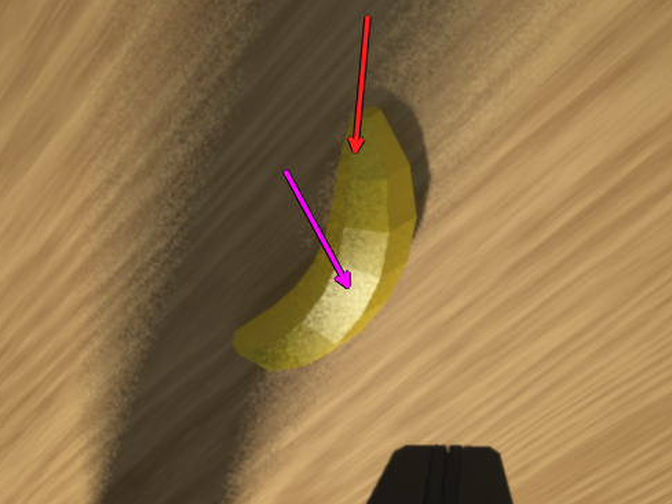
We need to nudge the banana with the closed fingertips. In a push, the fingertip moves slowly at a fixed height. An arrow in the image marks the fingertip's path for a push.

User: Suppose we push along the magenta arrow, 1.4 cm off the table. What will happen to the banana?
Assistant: It slides, and turns clockwise by about 20° (seen from above).
